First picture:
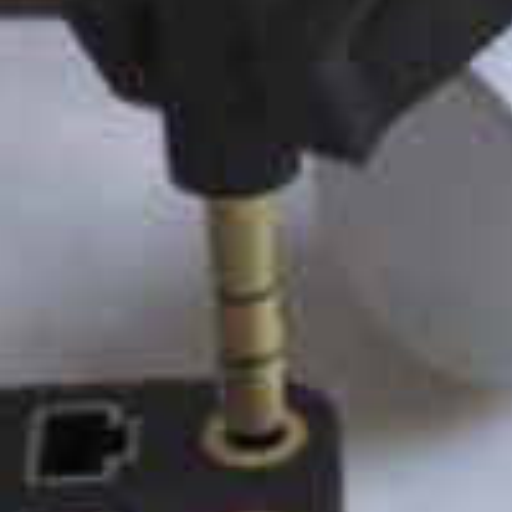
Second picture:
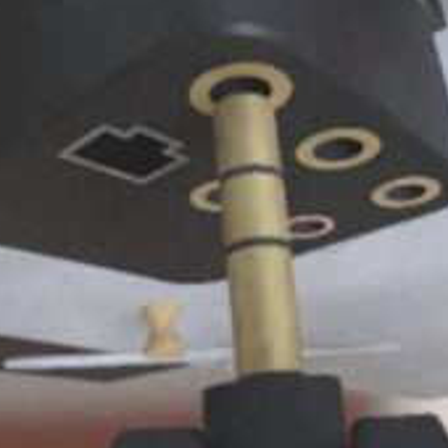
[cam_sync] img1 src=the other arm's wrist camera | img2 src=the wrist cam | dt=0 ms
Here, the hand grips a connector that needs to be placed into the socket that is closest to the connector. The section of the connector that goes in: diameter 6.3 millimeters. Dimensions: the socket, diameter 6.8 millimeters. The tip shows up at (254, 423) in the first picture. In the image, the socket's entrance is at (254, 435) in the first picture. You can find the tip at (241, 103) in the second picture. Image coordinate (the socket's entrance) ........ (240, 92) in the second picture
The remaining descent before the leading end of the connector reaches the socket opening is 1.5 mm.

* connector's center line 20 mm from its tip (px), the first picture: (241, 257)
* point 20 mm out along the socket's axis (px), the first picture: (241, 270)
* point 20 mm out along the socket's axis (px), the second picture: (259, 267)
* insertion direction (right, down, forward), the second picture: [-0.07, -0.98, 0.17]
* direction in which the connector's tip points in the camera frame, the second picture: [-0.08, -0.98, 0.17]
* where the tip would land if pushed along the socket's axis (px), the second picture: (240, 91)
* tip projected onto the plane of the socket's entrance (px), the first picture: (254, 434)
